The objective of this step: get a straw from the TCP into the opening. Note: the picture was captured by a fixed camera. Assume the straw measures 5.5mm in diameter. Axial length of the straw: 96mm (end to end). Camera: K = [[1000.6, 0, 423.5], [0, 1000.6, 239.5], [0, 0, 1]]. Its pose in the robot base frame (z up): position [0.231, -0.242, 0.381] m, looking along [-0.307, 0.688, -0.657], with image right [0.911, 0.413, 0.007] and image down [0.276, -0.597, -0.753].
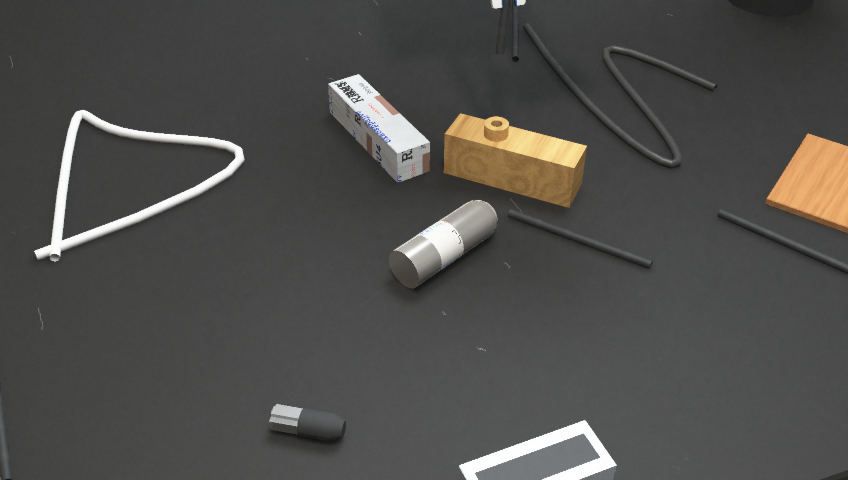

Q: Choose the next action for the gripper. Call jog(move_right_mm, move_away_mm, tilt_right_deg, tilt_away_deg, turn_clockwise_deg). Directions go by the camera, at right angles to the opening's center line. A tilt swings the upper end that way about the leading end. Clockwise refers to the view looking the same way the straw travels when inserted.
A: jog(0.9, -3.6, -3, -19, 0)
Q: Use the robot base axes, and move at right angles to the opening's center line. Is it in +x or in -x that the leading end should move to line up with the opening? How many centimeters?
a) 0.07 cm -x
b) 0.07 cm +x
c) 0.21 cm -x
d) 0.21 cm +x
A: d
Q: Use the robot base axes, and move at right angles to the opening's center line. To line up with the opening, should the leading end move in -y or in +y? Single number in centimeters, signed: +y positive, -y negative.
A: -0.31
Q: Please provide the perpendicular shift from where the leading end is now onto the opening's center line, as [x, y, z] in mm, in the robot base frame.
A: [2.1, -3.1, 0.0]
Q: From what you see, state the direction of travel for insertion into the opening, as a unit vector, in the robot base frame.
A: [0.00, 0.00, -1.00]
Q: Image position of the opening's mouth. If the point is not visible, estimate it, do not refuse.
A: x=496, y=123
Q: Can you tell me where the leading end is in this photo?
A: x=499, y=53
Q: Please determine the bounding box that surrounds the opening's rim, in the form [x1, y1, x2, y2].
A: [490, 120, 502, 126]
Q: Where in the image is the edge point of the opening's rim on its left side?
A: x=490, y=123
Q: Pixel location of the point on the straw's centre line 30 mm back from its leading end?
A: x=505, y=4
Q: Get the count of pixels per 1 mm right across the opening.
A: 1.5
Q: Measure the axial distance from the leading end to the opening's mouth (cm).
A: 4.97 cm
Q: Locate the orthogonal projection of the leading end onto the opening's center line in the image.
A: x=501, y=56
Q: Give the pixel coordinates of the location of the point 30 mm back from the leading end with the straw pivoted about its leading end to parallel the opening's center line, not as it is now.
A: x=502, y=9
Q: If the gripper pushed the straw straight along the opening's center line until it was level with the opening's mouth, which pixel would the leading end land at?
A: x=495, y=120
